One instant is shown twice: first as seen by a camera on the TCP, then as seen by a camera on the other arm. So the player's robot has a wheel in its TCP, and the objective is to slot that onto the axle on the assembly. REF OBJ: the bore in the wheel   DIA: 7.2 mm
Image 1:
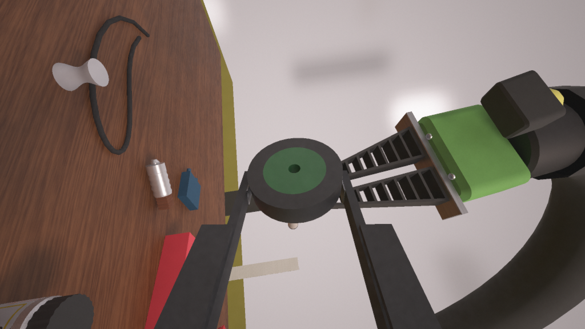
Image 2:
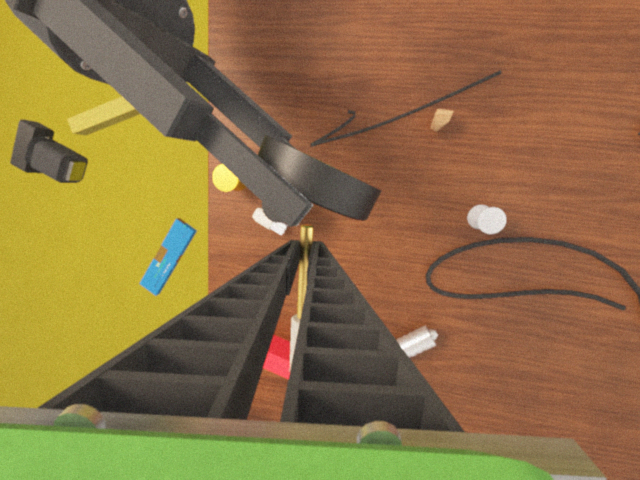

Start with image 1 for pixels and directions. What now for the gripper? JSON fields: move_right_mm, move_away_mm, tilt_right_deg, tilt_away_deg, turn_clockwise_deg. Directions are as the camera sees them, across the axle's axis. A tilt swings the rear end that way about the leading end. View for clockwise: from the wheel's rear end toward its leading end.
{"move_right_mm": -1.3, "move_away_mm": -1.7, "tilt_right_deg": 6, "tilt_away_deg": -21, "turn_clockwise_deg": 0}
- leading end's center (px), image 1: (296, 184)
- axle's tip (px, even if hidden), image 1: (293, 193)
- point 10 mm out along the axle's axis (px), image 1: (294, 189)
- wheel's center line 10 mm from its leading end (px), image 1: (294, 174)
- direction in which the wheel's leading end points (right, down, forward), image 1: [0.09, 0.70, 0.71]
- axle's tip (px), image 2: (307, 225)
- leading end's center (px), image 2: (311, 193)
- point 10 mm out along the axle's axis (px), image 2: (308, 203)
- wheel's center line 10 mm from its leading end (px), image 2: (320, 173)
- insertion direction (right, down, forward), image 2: [-0.06, 0.97, 0.25]
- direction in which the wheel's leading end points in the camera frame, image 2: [-0.42, 0.88, 0.24]
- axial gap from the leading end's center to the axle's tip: 14.9 mm
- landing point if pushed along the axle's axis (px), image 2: (309, 225)
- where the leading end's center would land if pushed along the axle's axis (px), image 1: (295, 191)
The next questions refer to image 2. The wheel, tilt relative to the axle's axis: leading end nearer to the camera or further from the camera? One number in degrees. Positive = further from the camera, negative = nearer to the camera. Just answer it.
2
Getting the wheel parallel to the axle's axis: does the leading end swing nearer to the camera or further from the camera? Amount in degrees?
2° nearer
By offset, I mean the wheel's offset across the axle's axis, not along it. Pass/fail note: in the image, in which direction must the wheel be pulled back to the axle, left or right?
Left
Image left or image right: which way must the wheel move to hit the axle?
Image left
